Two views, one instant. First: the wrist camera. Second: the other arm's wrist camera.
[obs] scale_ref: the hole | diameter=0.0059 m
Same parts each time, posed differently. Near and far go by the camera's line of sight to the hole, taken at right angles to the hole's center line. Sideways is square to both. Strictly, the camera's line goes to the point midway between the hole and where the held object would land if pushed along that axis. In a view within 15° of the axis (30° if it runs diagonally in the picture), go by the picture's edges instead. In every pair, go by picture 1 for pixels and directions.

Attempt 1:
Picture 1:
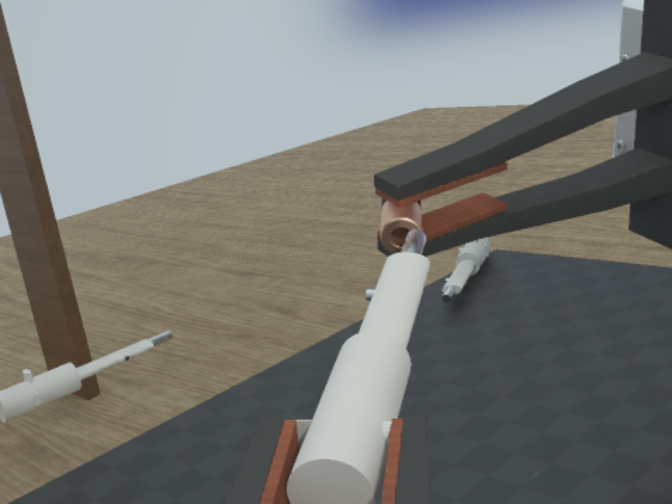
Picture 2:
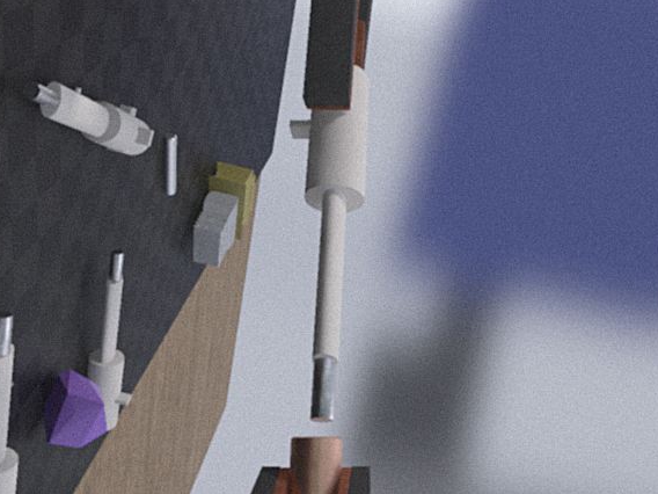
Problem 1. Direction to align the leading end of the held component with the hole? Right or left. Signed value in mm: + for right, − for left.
-4.0

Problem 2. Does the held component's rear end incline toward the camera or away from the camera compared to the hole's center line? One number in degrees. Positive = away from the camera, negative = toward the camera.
0

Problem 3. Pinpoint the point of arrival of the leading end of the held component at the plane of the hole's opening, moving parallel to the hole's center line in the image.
(416, 231)

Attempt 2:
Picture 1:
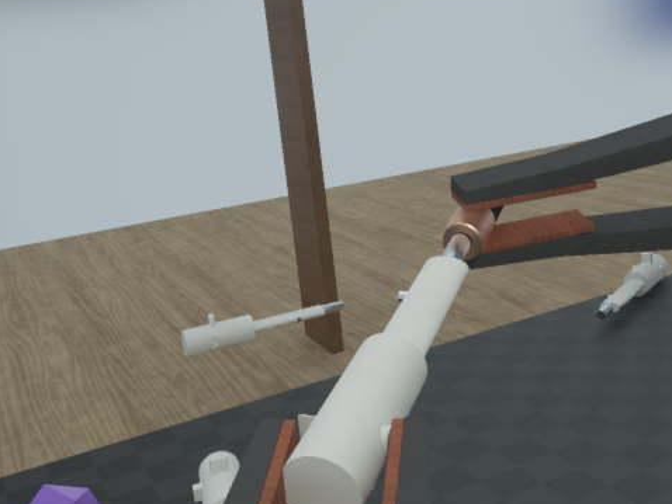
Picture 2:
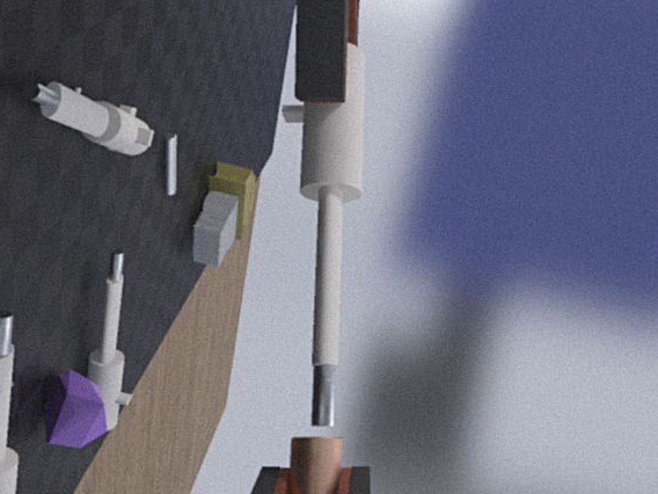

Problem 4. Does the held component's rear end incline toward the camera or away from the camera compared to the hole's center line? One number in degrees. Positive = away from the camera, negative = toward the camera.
0

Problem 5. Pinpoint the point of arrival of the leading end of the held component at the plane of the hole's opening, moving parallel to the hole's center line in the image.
(463, 238)

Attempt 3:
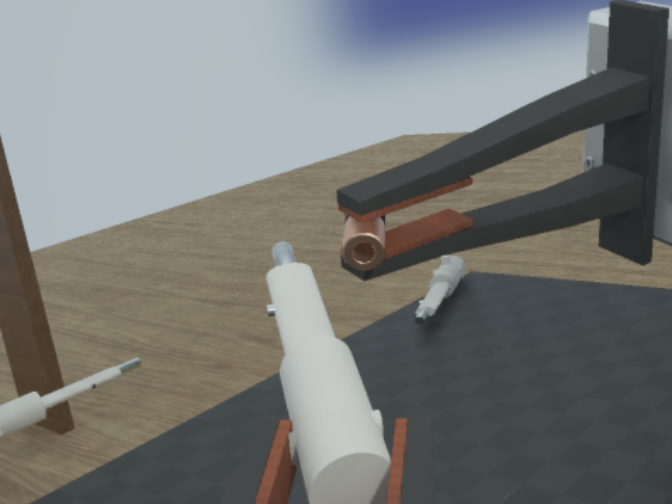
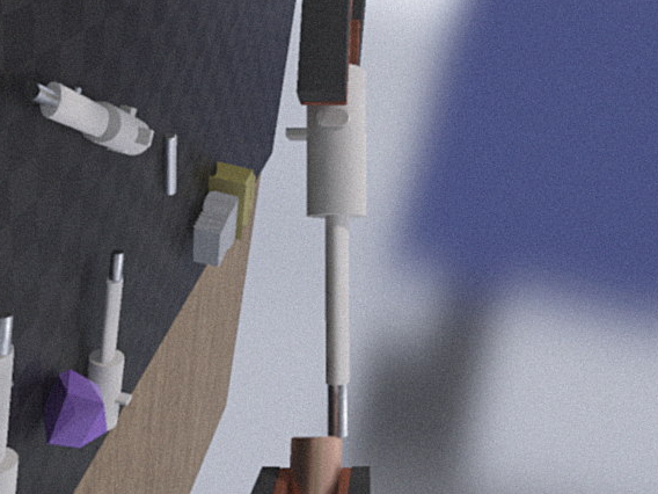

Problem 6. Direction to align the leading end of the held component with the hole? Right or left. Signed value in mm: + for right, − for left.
21.0

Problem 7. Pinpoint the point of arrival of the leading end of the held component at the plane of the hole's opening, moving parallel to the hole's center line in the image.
(282, 249)

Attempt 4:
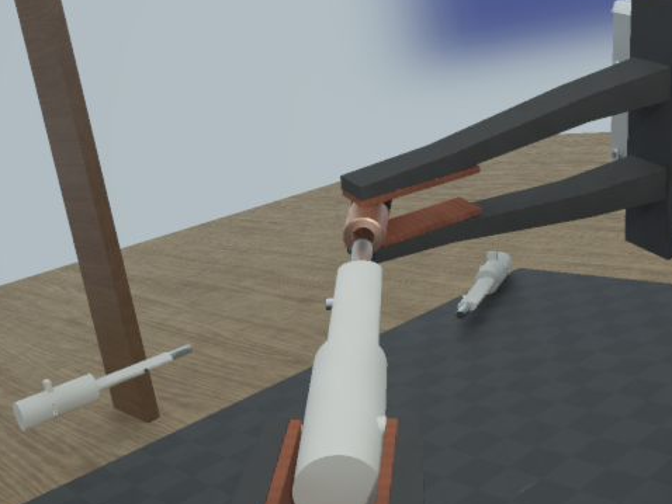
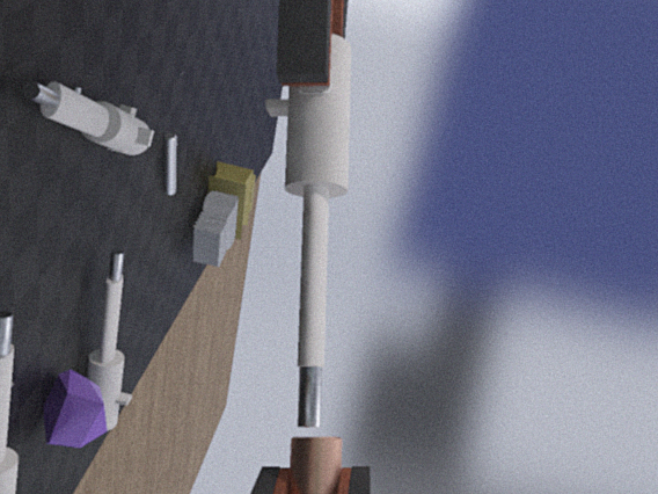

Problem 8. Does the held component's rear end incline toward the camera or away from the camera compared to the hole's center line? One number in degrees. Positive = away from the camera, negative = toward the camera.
-1

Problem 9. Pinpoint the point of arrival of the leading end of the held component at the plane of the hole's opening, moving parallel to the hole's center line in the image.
(363, 243)
